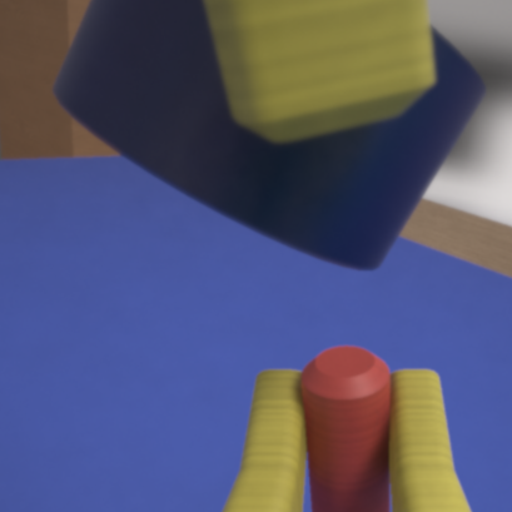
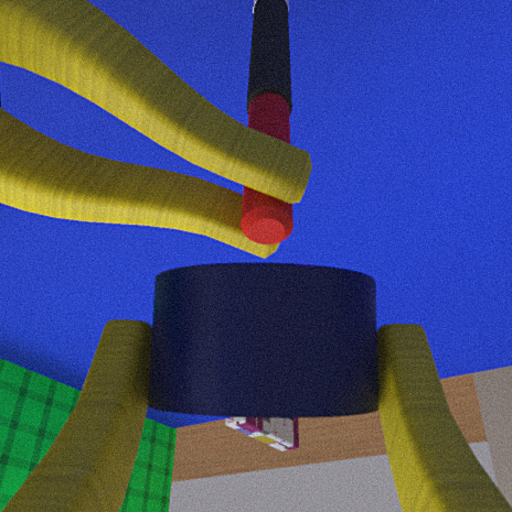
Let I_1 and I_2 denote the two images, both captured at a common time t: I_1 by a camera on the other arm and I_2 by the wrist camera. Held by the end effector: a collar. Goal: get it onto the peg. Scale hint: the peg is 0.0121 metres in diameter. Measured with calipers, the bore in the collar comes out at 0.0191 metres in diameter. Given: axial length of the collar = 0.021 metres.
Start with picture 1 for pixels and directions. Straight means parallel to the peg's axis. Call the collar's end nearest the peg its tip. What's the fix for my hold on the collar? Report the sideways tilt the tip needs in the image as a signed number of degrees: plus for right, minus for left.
33°
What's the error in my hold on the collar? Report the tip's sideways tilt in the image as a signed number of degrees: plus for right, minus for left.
-33°
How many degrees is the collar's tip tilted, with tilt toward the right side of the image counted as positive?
-33°
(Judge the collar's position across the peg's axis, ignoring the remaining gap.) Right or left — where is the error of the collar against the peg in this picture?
Left
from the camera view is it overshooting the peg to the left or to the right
to the left
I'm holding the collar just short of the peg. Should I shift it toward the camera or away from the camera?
I should shift it away from the camera.
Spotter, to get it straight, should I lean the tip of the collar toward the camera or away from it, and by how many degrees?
Away from the camera, 7°
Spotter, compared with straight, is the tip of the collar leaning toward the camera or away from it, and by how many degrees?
Toward the camera, 7°
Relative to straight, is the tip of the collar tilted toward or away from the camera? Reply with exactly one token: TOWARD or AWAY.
TOWARD
